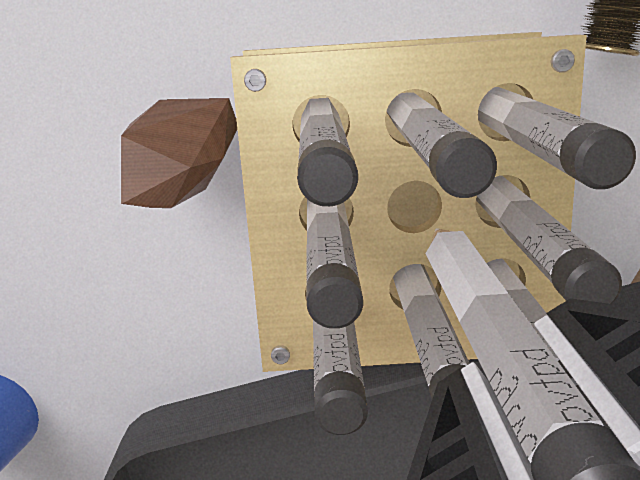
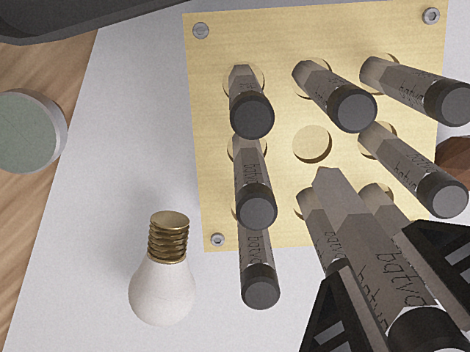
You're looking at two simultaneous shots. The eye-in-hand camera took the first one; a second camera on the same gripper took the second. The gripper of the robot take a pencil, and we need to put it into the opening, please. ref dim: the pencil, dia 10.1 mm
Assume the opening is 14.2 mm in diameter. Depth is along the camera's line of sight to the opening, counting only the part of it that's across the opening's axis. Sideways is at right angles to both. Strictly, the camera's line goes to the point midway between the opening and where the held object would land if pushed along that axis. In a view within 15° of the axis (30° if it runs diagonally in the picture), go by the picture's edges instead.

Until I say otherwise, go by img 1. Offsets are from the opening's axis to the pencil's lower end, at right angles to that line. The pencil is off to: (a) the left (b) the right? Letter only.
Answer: b

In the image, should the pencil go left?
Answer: Yes

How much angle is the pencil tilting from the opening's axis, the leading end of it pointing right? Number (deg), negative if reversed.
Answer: 0

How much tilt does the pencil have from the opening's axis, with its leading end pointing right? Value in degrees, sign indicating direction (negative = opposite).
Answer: 0
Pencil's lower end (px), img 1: (437, 230)
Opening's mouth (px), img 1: (414, 207)
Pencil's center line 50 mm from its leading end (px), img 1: (502, 337)
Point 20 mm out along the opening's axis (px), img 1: (428, 232)
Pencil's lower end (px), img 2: (319, 167)
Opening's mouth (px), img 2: (312, 144)
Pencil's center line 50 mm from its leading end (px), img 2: (367, 245)
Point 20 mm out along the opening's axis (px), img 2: (323, 162)
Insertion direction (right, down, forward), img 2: [-0.02, -0.33, 0.94]
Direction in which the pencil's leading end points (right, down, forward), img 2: [-0.02, -0.33, 0.94]
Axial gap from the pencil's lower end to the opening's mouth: 21.9 mm
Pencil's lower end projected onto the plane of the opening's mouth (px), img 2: (307, 147)
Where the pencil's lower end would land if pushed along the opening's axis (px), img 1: (420, 203)
